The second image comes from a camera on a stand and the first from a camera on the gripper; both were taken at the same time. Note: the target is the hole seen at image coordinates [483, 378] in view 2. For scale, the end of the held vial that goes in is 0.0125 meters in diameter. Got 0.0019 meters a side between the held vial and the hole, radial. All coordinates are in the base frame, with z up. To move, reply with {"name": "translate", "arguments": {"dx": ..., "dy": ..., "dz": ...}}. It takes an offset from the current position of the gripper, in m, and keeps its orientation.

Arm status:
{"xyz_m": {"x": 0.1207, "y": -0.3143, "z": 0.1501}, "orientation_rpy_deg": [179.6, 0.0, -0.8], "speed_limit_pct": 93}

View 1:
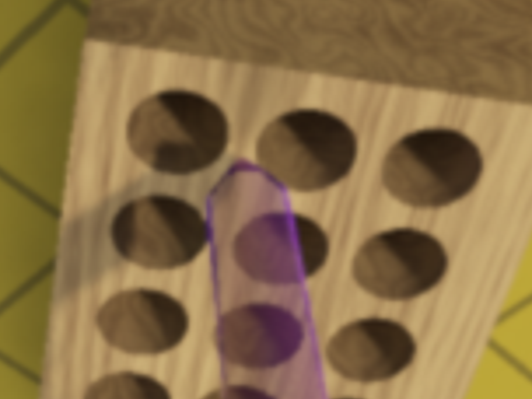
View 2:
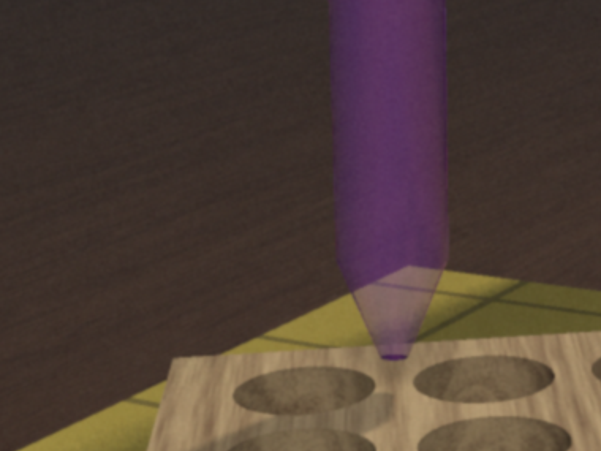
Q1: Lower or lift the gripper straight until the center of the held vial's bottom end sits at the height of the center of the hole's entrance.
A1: {"name": "translate", "arguments": {"dx": 0.0000, "dy": 0.0000, "dz": -0.0039}}
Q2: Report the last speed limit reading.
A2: 93%
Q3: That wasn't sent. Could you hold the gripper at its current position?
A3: {"name": "translate", "arguments": {"dx": 0.0000, "dy": 0.0000, "dz": 0.0000}}
